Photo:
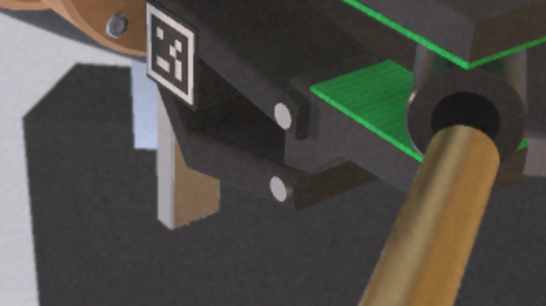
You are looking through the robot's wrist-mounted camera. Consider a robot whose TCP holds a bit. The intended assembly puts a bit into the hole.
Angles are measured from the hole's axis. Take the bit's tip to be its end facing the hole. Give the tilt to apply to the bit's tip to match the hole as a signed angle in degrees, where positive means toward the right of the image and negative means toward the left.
-9°
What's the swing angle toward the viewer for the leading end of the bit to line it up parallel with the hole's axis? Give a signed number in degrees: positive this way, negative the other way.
-1
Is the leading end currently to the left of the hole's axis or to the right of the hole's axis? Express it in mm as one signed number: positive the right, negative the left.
0
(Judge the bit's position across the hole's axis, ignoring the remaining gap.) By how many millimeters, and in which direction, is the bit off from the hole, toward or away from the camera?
5 mm toward the camera
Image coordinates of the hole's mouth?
[465, 122]
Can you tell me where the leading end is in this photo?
[464, 153]
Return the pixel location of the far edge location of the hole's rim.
[462, 152]
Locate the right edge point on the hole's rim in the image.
[500, 125]
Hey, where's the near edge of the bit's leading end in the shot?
[466, 128]
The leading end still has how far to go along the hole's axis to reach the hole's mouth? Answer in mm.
17 mm
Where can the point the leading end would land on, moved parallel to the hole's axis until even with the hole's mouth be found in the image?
[469, 92]
